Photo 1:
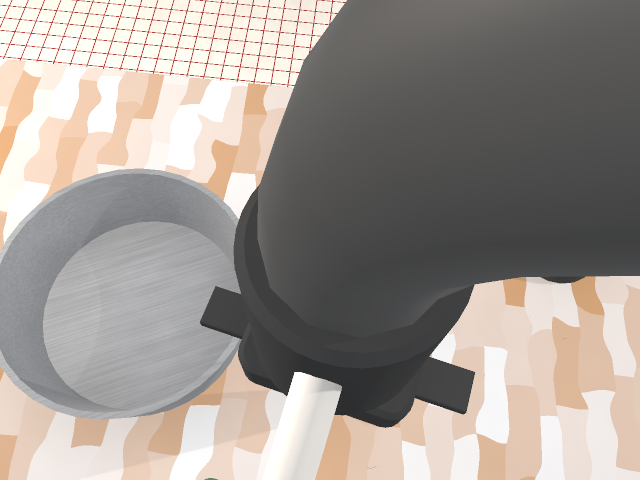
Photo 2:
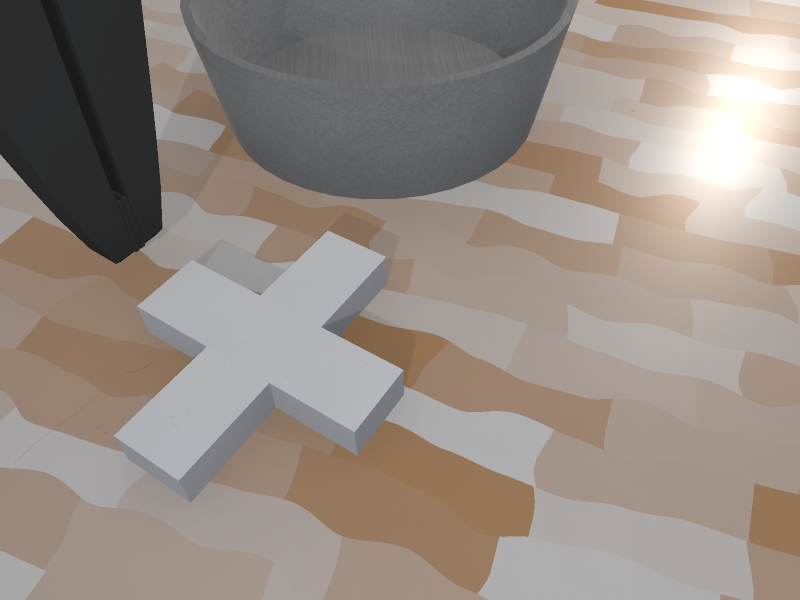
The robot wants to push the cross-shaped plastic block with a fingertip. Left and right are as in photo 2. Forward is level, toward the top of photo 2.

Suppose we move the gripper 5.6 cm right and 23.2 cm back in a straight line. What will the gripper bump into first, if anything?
The cross-shaped plastic block
